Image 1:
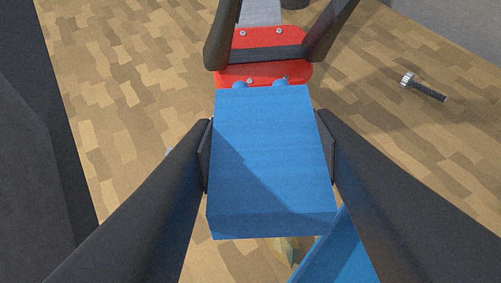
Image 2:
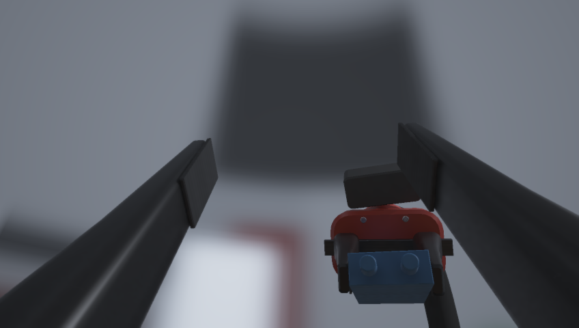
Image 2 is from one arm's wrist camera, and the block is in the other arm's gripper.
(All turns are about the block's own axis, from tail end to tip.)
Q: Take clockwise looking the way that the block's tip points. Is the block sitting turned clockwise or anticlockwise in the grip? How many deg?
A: clockwise, 2 degrees
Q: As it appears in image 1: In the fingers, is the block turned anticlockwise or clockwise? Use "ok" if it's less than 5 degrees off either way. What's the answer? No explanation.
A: ok
